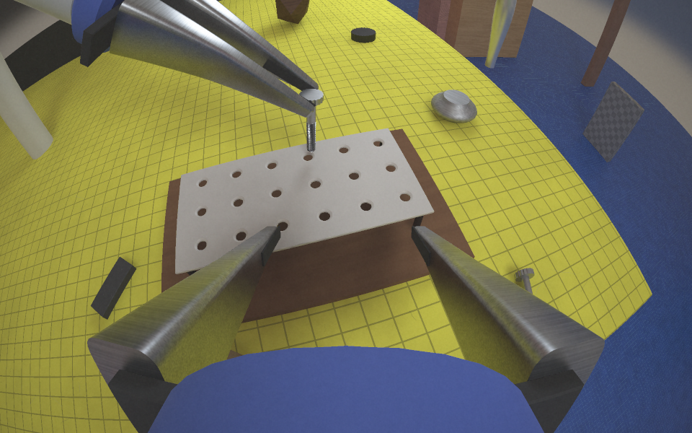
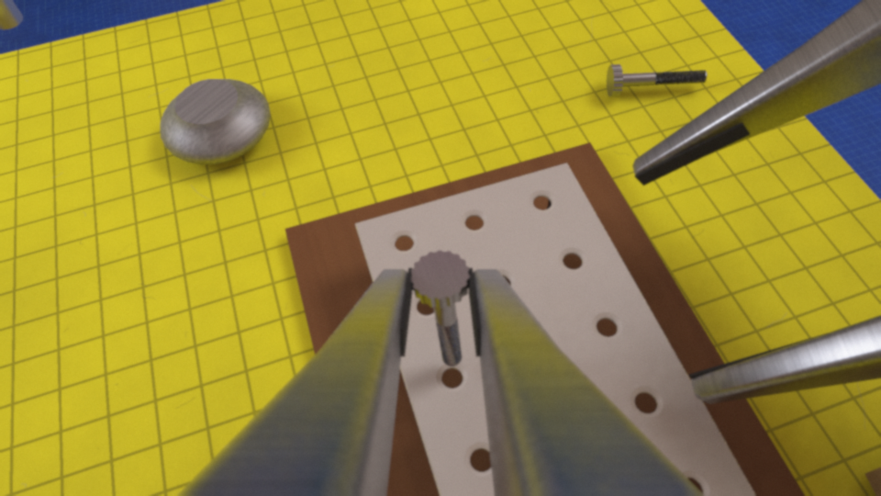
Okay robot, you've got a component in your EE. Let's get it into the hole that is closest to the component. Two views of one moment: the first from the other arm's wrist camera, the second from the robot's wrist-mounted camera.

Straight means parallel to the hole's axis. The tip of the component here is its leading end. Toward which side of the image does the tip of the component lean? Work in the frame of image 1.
Left
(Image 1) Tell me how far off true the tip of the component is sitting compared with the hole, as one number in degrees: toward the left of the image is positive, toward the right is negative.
6°
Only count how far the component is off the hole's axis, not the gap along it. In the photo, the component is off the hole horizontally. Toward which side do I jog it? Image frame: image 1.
The left side
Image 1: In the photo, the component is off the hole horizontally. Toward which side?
The right side
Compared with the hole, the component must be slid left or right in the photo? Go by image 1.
Left
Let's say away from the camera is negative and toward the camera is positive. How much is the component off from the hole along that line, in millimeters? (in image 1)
+0.9 mm
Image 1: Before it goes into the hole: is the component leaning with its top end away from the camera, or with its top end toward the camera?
away
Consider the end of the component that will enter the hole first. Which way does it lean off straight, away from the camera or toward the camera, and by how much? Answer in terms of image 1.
Toward the camera, 2°
